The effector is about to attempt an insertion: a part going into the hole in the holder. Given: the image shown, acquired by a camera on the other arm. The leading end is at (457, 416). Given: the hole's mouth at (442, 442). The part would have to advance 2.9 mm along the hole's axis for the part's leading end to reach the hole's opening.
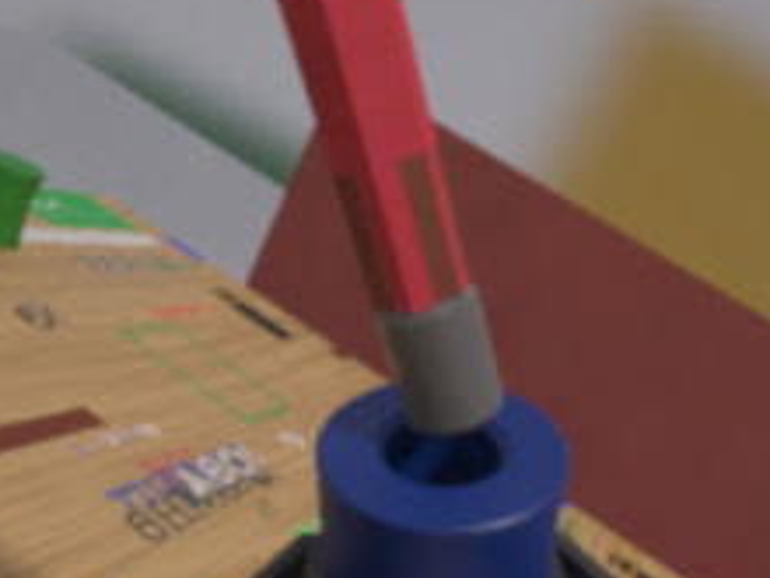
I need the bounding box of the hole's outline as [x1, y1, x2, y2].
[383, 409, 501, 480]
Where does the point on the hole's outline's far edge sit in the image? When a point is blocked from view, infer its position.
(444, 409)
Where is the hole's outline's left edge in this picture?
(383, 439)
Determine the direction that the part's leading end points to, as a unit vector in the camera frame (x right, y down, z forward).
[0.27, 0.84, 0.47]
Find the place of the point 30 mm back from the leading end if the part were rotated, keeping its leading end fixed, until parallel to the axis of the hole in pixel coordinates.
(480, 99)
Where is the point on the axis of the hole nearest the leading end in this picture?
(443, 420)
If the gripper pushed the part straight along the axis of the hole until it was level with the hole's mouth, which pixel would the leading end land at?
(455, 438)
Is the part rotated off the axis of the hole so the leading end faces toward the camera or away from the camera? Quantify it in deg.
Toward, 6.6 degrees
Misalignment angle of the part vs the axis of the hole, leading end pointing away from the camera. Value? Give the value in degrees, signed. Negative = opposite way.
-6.6
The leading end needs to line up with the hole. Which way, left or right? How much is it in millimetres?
Left, 1.4 mm
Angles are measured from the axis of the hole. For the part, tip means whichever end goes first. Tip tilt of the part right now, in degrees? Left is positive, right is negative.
-17.5°
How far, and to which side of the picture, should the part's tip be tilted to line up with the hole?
17.5° to the left
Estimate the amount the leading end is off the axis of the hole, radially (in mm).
1.6 mm
